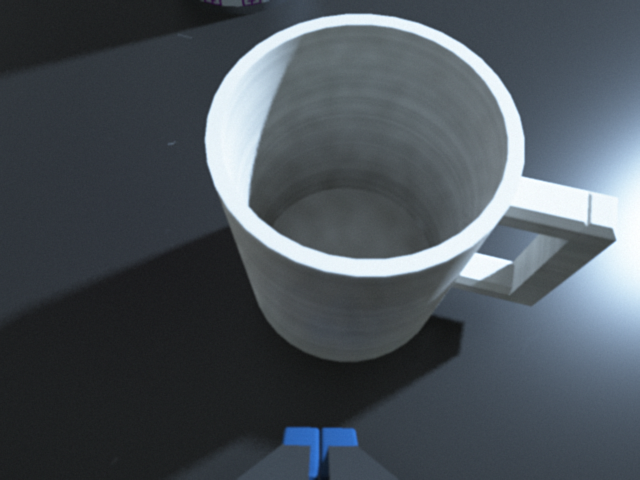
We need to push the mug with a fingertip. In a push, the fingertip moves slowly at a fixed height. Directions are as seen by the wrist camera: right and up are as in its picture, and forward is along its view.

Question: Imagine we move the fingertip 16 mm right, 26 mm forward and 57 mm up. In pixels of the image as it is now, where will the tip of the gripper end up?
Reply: (369, 239)

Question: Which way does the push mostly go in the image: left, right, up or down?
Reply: up

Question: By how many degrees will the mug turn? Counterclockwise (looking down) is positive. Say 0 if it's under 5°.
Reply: 0

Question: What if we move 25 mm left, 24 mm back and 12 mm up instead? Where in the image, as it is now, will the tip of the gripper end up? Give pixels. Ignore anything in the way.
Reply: (209, 431)
